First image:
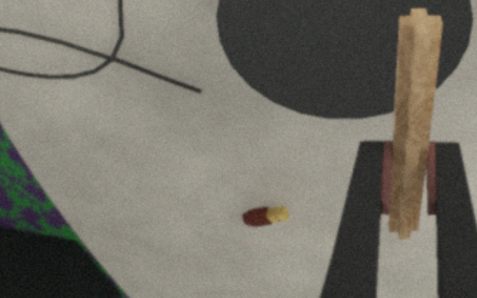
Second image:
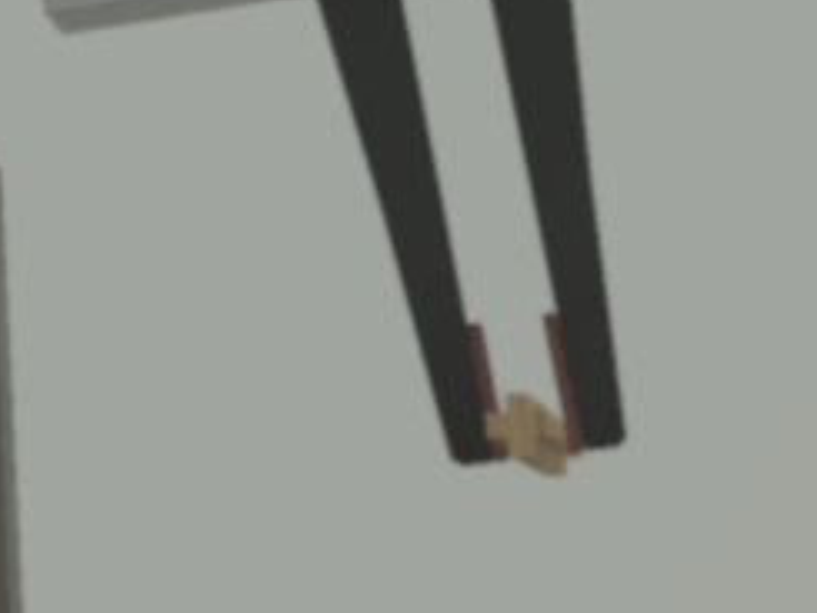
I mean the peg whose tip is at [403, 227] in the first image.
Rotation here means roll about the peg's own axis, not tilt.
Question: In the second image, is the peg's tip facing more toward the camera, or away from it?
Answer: Toward
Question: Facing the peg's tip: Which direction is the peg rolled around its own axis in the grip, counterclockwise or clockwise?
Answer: Clockwise
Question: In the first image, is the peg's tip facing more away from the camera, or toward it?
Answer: Away
